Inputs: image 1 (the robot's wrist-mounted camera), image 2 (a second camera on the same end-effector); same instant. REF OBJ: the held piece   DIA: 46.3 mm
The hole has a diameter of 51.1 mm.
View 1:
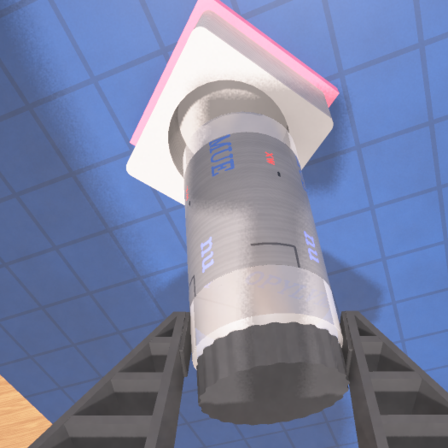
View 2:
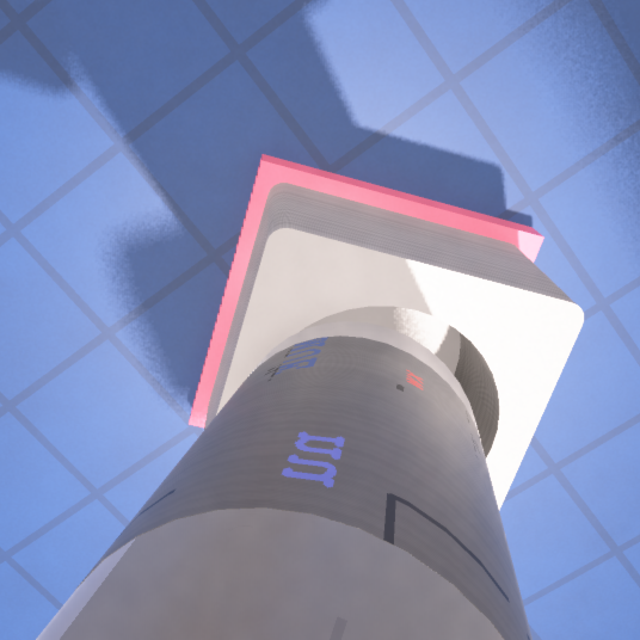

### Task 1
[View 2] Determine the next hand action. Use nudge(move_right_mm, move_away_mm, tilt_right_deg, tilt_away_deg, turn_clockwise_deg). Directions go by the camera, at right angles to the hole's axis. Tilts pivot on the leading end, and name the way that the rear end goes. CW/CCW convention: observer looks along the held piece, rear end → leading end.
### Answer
nudge(4.9, 2.5, 8, 16, 0)
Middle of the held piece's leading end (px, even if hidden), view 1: (239,159)
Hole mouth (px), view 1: (229,145)
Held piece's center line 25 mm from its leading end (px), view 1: (246,202)
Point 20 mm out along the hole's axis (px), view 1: (226,165)
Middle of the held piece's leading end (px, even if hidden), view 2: (353,437)
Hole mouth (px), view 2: (375,419)
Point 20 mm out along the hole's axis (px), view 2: (391,486)
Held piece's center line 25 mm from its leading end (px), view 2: (340,498)
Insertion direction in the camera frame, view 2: [0.00, -0.28, 0.96]
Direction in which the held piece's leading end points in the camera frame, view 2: [0.20, -0.05, 0.98]
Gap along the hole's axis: 7.6 mm
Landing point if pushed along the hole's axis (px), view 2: (349,414)
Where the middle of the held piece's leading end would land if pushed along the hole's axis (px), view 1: (240,151)
